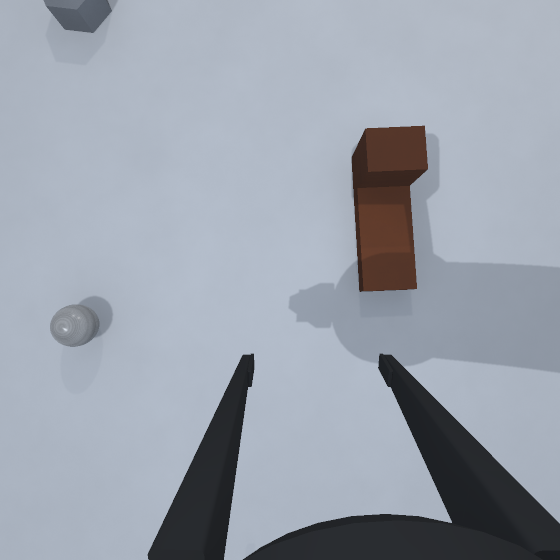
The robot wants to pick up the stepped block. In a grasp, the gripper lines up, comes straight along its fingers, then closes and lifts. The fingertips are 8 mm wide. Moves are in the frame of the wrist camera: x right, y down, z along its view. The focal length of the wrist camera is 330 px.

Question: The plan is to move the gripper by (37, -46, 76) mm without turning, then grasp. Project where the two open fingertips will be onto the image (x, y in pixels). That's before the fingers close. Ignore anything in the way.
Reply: (315, 268) and (398, 268)

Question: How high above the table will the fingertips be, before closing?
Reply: 6 mm

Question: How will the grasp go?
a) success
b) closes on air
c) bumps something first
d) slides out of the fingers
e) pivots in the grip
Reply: c

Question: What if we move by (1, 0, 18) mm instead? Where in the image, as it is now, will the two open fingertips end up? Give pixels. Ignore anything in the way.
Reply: (259, 352) and (370, 352)

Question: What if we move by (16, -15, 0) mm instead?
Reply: (289, 328) and (413, 327)

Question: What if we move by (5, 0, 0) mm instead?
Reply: (265, 360) and (389, 360)

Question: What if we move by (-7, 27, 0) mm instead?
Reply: (238, 418) and (362, 418)

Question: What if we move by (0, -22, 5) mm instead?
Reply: (255, 312) and (375, 312)

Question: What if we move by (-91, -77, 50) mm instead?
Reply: (113, 215) and (206, 215)

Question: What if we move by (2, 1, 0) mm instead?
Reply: (257, 363) and (382, 363)
